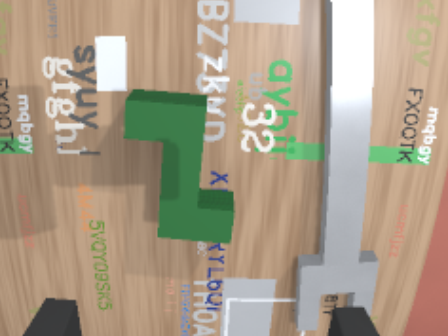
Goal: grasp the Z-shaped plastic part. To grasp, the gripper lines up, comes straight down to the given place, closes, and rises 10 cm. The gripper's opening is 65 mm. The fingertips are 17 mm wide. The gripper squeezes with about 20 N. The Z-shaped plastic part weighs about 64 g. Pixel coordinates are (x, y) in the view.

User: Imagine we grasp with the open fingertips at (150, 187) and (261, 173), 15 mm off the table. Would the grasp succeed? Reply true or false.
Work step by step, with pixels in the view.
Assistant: Way in: clear.
The fingers overlap it by 13 mm from their tips.
Width at the pads: 21 mm
Once gripped, the pads press on it head-on.
Weight: about 64 g
Center of mass: (182, 166), 10 mm horizontally from the middle of where it's gripped
The pads can hold that.
Answer: true
